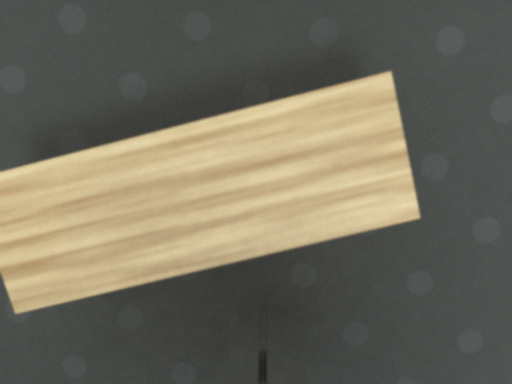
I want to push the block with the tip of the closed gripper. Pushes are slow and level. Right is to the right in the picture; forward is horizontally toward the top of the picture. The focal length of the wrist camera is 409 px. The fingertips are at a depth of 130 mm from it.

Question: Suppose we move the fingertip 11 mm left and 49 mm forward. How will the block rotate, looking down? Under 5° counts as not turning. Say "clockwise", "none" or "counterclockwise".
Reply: counterclockwise

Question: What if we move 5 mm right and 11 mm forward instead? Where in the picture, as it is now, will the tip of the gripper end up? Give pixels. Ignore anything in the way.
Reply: (279, 284)

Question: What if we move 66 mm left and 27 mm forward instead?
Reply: (52, 236)
